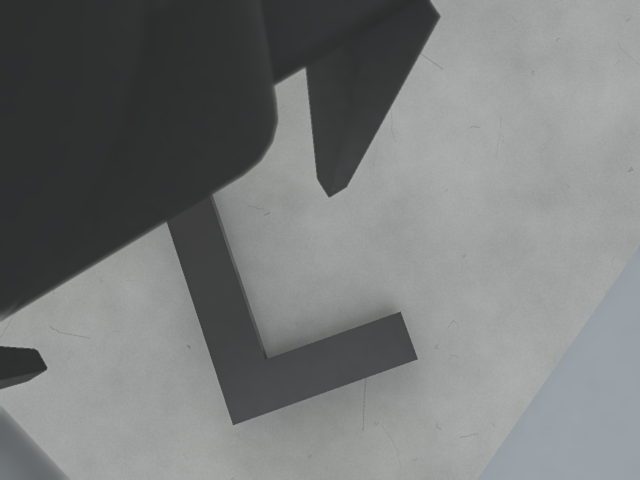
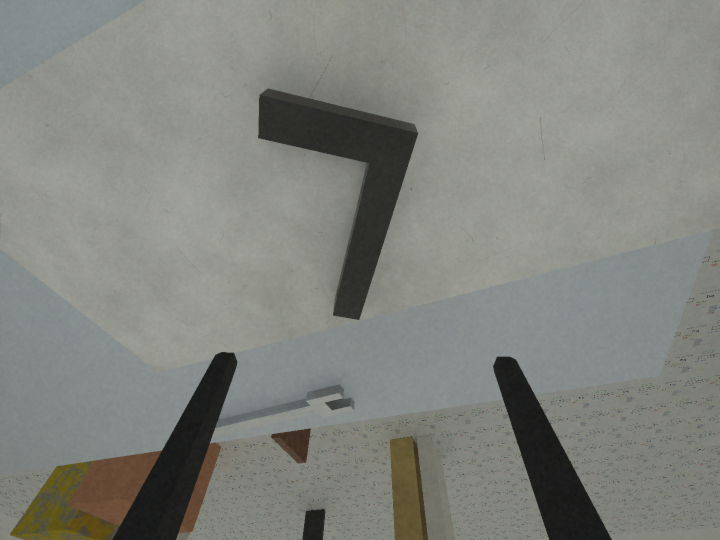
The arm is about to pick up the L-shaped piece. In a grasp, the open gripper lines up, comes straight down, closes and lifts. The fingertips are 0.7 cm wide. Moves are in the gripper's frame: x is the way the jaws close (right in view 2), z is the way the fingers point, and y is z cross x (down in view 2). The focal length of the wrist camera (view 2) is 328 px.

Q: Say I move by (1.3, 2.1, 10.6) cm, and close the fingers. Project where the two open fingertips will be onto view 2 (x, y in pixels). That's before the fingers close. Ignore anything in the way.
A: (315, 242) and (456, 243)

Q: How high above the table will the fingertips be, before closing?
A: 2.0 cm

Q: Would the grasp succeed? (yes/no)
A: no

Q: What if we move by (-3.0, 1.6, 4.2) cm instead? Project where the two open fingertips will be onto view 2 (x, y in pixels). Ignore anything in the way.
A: (209, 304) and (396, 307)

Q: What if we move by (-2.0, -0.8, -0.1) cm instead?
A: (170, 344) and (442, 348)
